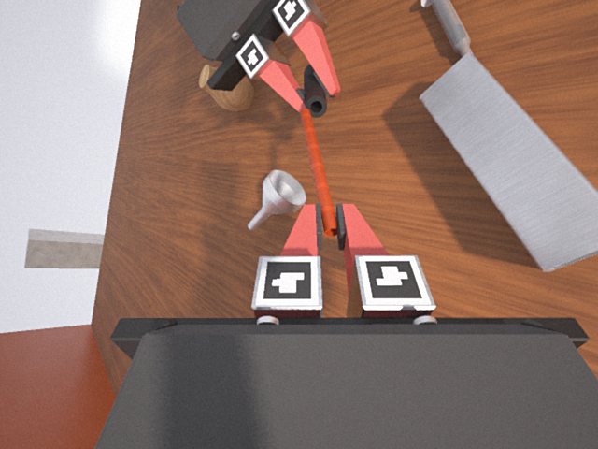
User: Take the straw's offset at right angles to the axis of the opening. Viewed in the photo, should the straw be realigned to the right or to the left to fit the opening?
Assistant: Right

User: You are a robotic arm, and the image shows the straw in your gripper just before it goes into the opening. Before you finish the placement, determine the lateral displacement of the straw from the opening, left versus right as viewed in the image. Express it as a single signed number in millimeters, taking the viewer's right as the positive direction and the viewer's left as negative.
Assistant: -6.4 mm

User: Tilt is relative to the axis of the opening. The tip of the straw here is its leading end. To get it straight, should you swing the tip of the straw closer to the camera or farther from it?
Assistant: farther

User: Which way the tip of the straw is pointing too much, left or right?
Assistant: It points too much to the left.
